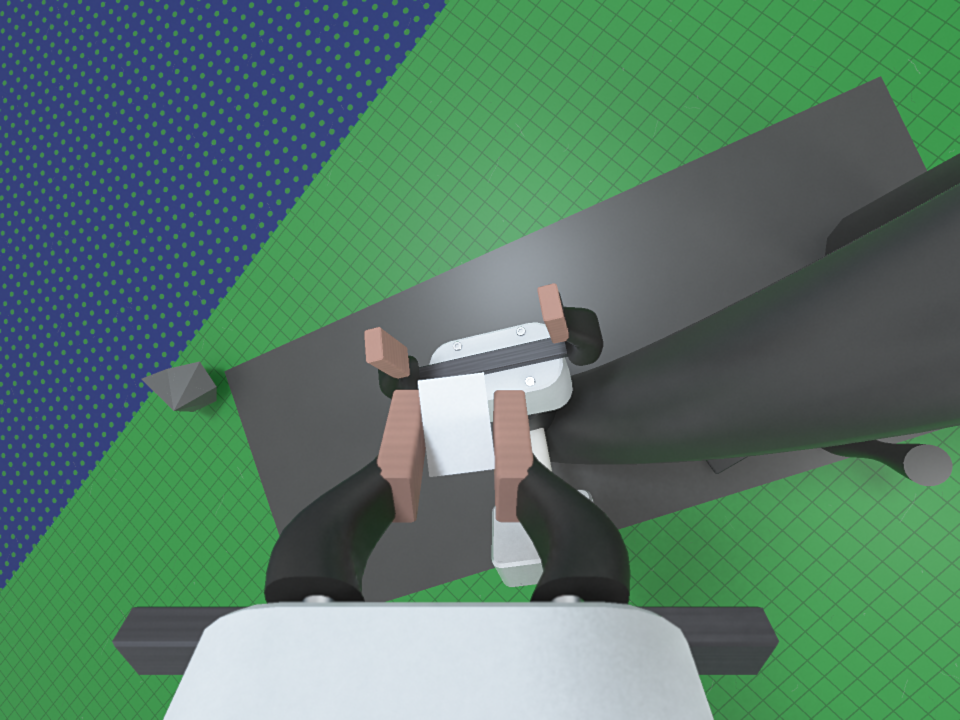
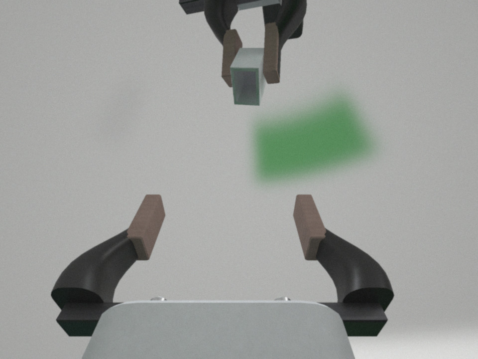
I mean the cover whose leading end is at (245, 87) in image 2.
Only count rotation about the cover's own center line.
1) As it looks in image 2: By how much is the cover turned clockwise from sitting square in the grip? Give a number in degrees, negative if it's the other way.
7
